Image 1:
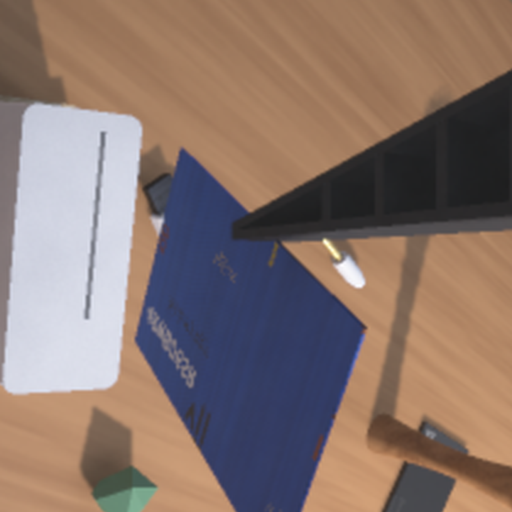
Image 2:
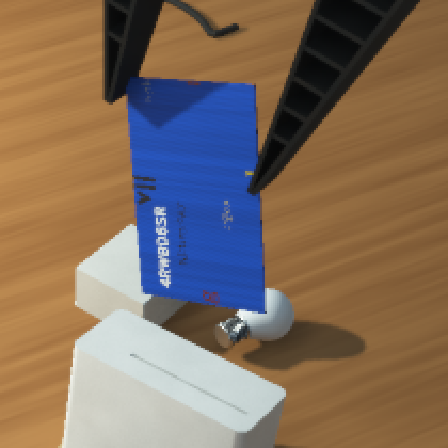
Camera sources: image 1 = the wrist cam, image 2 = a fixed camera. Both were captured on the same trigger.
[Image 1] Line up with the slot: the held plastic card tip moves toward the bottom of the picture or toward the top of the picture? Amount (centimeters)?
0.0 cm

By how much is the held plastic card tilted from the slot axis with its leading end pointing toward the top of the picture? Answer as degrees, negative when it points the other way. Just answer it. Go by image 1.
18

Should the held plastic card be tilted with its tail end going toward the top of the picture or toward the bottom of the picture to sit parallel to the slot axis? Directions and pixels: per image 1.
up

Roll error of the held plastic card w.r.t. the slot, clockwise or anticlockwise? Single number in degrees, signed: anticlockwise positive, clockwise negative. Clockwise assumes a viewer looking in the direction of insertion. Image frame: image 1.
0

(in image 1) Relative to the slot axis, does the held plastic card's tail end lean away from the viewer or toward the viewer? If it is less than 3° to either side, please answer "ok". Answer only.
ok
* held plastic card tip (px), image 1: (157, 248)
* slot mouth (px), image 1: (94, 226)
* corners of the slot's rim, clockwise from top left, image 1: (100, 134), (105, 134), (89, 316), (84, 316)
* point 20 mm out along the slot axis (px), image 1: (124, 237)
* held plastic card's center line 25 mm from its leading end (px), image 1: (193, 295)
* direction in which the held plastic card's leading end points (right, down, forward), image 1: [-0.40, -0.47, 0.79]
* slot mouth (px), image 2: (188, 383)
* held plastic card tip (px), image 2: (202, 303)
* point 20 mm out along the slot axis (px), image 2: (195, 343)
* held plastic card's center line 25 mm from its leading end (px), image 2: (198, 240)
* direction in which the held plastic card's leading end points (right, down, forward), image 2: [0.11, 0.93, 0.35]
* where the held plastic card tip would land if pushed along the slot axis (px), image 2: (187, 383)
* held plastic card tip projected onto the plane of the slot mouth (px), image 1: (94, 227)

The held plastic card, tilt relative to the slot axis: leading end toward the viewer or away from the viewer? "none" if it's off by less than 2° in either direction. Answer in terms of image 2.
toward

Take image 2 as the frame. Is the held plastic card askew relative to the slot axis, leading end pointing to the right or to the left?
right

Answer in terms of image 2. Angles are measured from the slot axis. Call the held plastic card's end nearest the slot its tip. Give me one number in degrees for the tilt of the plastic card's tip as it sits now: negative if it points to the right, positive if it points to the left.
-13°
